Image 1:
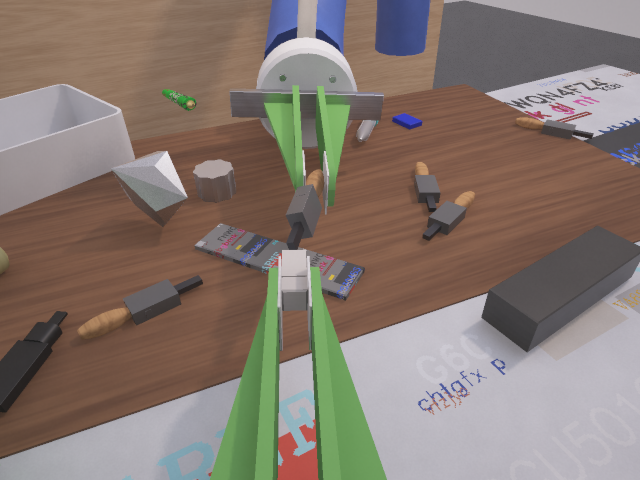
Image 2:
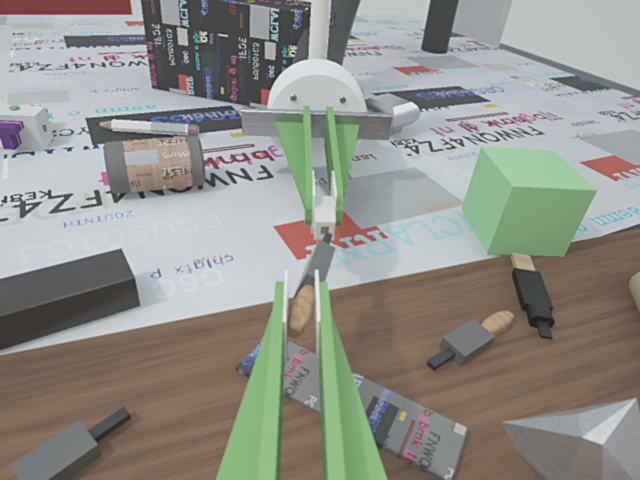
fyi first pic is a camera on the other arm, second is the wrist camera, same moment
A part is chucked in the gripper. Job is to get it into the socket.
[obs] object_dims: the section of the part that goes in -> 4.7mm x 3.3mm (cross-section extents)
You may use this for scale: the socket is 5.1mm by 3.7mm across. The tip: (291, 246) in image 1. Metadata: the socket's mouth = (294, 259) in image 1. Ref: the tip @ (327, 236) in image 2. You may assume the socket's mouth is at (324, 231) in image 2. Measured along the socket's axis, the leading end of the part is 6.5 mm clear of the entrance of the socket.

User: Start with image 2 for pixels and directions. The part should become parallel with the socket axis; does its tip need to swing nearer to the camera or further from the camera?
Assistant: Nearer

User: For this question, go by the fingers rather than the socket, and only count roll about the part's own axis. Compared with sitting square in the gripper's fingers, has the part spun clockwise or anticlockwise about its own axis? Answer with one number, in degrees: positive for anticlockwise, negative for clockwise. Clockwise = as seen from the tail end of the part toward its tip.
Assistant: -22

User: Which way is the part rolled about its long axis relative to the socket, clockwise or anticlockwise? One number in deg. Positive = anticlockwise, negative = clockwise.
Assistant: -20

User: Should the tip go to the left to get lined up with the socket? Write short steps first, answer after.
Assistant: Tip at (327, 236), socket at (324, 231)
Gap along the axis ≈ 6.5 mm
Pushed straight in, it lands at (327, 228)
Its miss has a component of 2.5 px to the right
Scale that way ≈ 2.12 px/mm
Offset = 2.5 / 2.12 = 1.2 mm
So: Yes
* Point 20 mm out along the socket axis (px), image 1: (293, 230)
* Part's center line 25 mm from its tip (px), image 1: (304, 213)
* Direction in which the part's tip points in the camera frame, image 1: [-0.18, 0.61, -0.77]
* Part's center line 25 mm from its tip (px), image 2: (316, 268)
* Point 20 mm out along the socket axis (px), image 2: (326, 256)
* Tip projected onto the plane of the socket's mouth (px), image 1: (291, 256)
